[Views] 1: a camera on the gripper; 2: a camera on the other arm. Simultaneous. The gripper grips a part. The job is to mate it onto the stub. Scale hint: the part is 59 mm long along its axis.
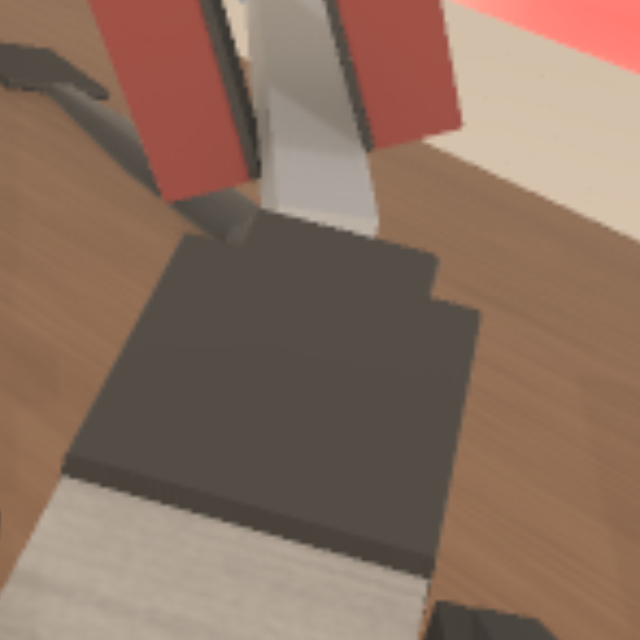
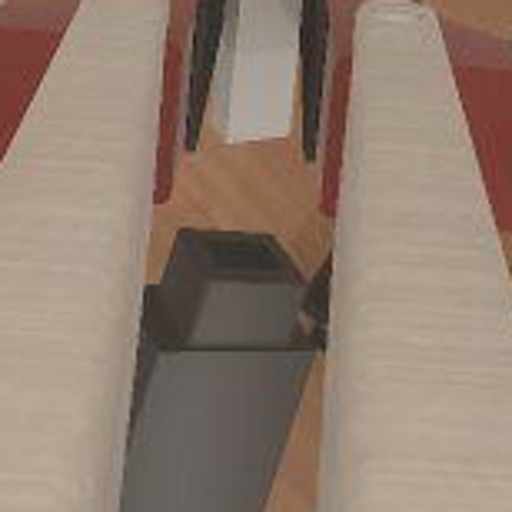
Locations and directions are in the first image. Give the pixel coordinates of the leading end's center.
(332, 296)

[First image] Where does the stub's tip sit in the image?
(322, 242)

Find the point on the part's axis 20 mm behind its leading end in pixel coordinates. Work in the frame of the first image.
(287, 426)

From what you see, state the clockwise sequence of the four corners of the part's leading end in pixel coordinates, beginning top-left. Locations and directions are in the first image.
(254, 204), (441, 253), (410, 386), (227, 337)

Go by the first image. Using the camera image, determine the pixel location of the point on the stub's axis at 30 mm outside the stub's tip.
(349, 440)

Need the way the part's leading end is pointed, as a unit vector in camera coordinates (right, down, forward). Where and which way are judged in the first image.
[0.20, -0.27, 0.94]

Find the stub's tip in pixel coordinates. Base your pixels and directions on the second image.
(249, 129)

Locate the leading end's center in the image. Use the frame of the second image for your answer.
(242, 254)

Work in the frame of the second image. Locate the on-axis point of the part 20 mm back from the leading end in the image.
(196, 395)

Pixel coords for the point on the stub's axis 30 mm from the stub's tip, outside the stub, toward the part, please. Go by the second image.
(229, 333)

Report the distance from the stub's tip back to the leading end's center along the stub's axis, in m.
0.0157

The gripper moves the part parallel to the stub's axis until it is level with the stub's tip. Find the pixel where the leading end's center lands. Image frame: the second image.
(253, 142)

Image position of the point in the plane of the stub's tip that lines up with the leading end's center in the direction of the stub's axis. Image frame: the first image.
(319, 204)

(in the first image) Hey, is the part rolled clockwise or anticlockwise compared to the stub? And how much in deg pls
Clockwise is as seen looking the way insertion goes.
0°

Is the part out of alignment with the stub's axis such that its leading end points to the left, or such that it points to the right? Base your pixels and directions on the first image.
right

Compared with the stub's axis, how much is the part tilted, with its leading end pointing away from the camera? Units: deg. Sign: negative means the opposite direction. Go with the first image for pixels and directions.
5

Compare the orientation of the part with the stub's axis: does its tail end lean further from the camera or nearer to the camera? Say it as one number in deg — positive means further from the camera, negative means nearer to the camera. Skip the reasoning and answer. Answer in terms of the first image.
-5

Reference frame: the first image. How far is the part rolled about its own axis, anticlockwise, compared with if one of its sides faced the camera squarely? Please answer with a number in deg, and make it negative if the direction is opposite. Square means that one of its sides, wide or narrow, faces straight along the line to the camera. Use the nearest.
6

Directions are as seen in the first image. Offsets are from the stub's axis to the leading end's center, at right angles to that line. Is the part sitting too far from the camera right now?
No

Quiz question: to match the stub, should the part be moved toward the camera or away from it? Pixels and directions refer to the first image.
Away from it
